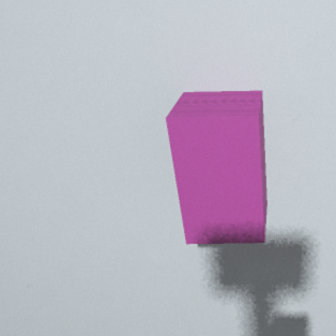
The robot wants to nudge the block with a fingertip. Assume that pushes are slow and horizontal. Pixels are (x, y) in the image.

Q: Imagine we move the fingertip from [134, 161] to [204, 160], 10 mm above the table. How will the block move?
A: It slides along with almost no turn.
